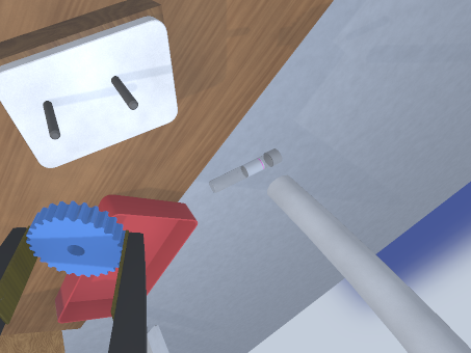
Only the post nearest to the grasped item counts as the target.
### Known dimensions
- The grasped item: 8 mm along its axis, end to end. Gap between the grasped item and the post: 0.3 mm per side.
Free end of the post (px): [55, 136]
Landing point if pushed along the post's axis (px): [56, 136]
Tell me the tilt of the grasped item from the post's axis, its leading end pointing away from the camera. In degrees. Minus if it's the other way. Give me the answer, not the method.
0
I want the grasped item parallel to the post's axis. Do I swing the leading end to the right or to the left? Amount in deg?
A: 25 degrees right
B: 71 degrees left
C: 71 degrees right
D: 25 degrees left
D
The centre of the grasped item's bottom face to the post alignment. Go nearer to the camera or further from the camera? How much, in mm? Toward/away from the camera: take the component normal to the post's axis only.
0 mm
